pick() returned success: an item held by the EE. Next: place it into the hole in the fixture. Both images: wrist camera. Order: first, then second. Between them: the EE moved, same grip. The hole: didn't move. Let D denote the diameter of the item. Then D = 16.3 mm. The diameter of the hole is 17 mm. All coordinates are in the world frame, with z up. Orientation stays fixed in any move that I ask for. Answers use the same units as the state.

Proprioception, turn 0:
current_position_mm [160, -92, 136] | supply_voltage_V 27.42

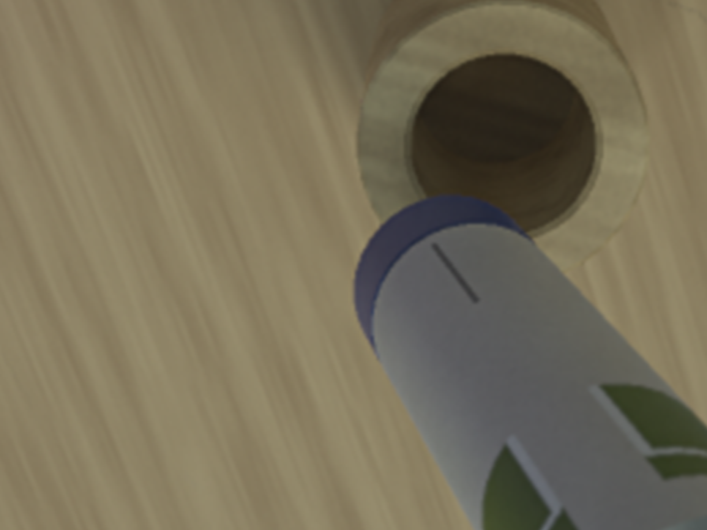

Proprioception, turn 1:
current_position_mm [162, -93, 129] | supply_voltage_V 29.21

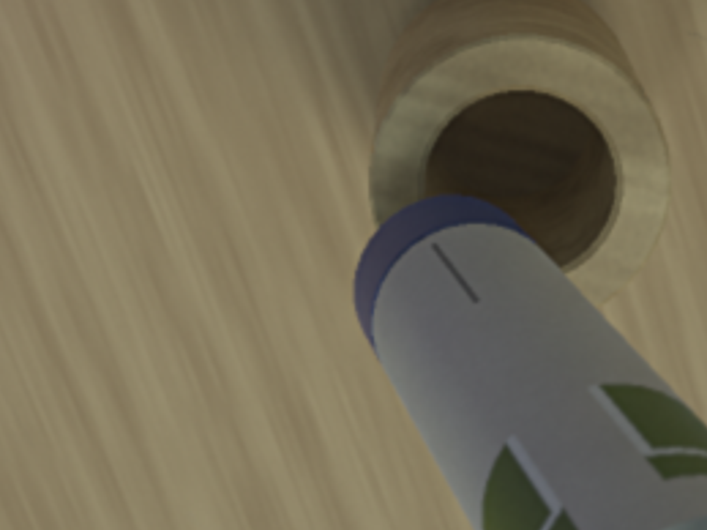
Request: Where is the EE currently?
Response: [162, -93, 129]
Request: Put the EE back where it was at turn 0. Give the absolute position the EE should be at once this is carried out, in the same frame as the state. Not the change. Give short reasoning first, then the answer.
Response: Now at [162, -93, 129]
Move by [-2, 1, 7]
x: 162 - 2 = 160
y: -93 + 1 = -92
z: 129 + 7 = 136
Answer: [160, -92, 136]
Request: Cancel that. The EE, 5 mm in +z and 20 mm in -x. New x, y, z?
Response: [142, -93, 134]
